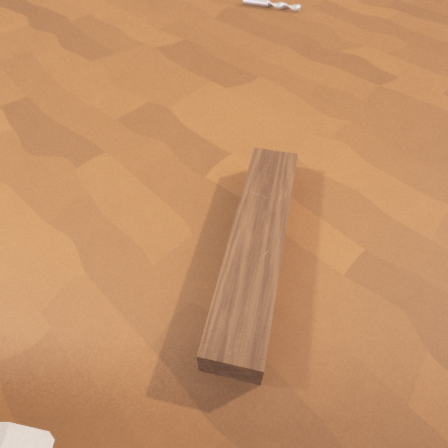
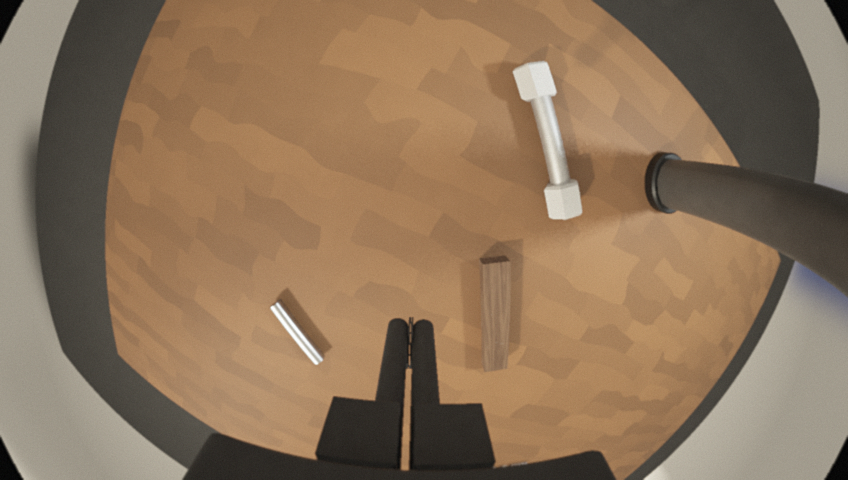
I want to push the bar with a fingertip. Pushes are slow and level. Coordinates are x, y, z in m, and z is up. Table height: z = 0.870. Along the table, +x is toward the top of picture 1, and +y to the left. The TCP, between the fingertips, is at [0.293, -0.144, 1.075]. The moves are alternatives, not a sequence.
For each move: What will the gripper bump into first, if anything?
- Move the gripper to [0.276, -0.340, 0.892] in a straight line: Nothing
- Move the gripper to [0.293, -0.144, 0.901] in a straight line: Nothing
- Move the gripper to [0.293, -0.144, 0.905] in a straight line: Nothing
